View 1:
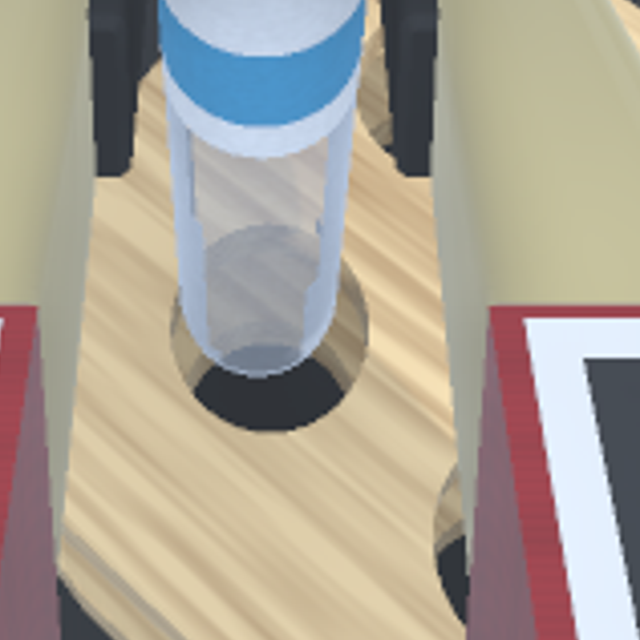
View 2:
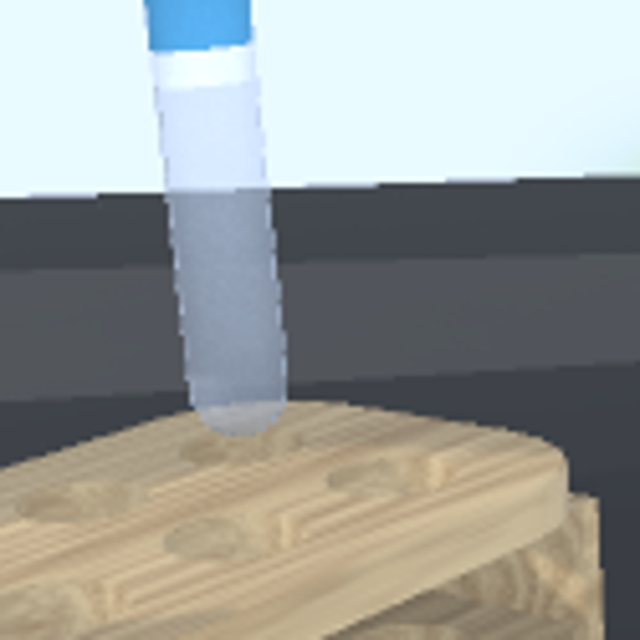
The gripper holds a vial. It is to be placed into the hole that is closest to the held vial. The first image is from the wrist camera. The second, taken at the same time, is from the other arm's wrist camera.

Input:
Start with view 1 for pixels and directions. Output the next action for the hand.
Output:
It's lined up and straight, so slide it straight in.
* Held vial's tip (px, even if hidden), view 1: [257, 315]
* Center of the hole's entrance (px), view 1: [269, 324]
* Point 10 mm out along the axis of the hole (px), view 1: [270, 277]
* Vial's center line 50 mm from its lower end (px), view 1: [261, 21]
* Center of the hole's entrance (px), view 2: [242, 447]
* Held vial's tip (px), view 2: [243, 433]
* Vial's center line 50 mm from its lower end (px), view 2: [201, 38]
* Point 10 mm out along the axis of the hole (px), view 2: [234, 371]
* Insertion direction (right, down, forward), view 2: [0.07, 0.96, 0.28]
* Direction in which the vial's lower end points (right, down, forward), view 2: [0.08, 0.96, 0.28]
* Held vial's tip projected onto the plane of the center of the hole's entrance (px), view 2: [244, 444]
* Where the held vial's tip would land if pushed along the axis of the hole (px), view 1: [257, 321]
